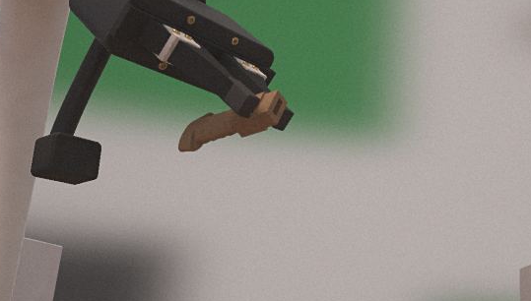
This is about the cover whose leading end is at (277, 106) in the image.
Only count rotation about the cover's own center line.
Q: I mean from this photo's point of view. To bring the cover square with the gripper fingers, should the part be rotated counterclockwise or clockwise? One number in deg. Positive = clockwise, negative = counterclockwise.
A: -30
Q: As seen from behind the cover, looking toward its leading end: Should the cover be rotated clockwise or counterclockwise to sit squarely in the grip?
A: Clockwise
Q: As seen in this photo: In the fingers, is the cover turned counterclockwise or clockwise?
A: Clockwise
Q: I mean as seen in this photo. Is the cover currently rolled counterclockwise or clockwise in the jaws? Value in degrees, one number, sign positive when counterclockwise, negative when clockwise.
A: -30
